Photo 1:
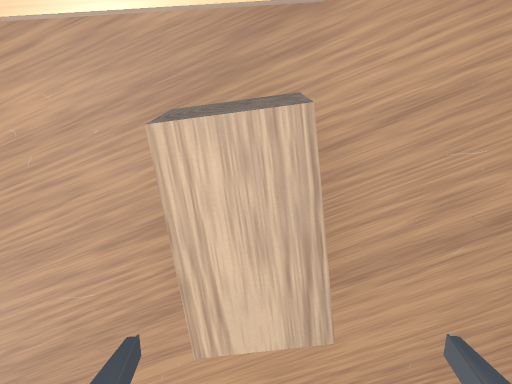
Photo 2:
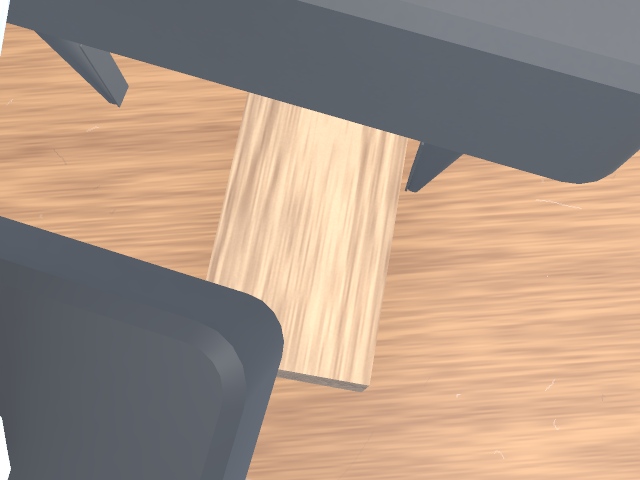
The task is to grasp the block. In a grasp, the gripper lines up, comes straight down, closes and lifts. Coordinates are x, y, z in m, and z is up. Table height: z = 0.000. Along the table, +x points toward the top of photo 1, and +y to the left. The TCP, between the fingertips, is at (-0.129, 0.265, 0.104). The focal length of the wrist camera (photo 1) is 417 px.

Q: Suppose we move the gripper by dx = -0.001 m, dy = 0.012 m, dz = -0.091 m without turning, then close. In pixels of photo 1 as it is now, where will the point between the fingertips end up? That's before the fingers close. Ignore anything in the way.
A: (251, 224)

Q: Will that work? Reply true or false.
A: true

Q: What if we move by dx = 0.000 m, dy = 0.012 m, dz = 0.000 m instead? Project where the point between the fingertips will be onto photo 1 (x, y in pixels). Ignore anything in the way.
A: (250, 345)

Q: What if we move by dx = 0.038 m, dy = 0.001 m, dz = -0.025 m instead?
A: (285, 188)

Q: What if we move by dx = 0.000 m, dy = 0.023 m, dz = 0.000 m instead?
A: (209, 344)

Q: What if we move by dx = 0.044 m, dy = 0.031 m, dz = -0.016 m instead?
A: (180, 175)

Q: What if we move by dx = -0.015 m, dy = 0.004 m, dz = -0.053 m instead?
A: (270, 290)
